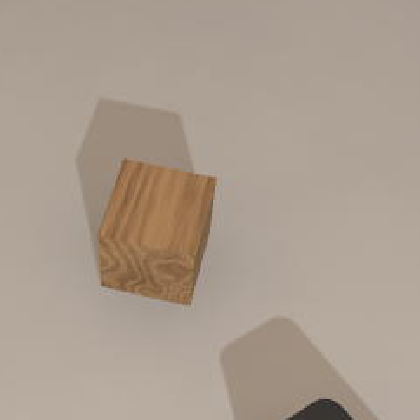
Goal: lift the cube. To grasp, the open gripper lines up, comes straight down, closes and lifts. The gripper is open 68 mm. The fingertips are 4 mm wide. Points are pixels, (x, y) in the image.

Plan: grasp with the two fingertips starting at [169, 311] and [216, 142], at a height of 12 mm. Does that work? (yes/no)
yes
